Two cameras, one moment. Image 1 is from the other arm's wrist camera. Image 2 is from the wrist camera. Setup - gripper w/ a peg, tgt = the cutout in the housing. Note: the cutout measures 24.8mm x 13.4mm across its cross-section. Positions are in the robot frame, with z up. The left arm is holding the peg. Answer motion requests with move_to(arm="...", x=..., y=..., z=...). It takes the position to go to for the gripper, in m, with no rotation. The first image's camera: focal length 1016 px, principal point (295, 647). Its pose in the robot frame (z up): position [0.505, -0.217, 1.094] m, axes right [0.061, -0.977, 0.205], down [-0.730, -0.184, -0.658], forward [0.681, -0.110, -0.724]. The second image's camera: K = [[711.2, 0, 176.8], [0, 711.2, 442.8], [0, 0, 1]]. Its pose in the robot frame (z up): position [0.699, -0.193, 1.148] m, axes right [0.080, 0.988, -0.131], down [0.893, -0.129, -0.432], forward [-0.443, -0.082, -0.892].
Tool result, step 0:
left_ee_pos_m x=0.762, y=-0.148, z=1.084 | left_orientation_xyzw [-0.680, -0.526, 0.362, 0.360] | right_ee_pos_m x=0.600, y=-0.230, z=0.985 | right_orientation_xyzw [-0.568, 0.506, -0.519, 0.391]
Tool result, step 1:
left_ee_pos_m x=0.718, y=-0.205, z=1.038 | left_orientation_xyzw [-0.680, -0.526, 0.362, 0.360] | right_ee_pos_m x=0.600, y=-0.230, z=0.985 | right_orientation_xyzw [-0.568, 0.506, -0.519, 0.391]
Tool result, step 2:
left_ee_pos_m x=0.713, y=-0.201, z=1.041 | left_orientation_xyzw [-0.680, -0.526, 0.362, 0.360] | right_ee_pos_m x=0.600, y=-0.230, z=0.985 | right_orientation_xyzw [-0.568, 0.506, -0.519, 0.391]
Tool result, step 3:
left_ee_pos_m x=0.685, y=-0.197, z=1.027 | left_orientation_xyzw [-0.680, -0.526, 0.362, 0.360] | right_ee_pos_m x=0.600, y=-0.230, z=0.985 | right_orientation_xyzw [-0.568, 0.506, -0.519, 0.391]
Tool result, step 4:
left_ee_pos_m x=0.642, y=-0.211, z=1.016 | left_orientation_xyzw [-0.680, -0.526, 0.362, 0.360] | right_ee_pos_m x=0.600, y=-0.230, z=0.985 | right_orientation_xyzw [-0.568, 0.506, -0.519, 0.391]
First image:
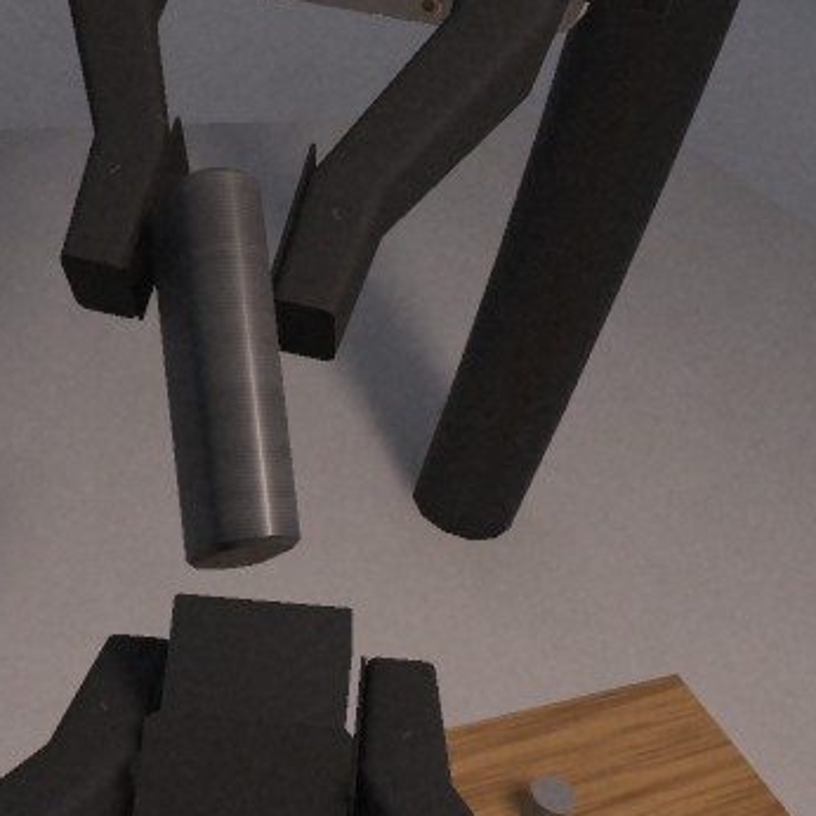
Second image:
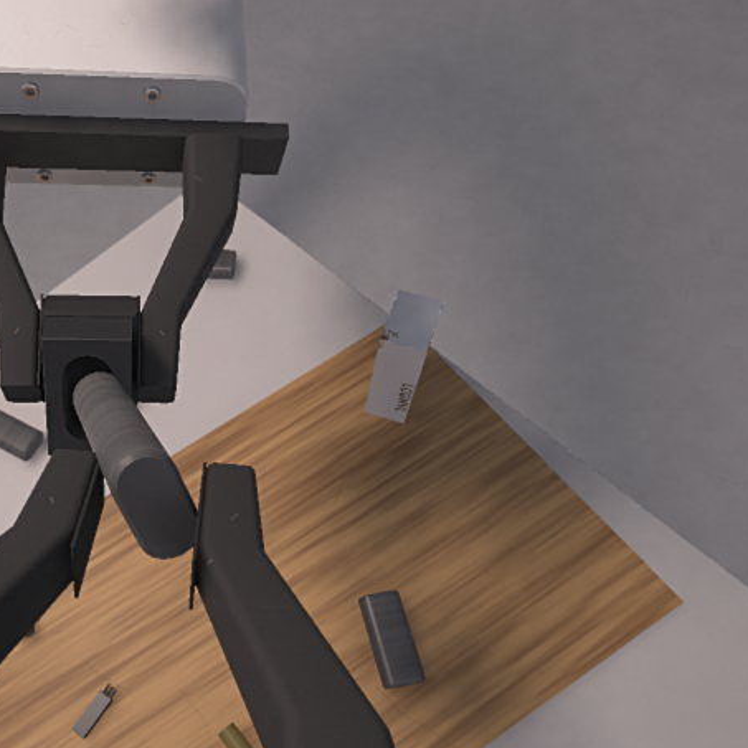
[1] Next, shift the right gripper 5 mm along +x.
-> move_to(arm="right", x=0.605, y=-0.230, z=0.985)
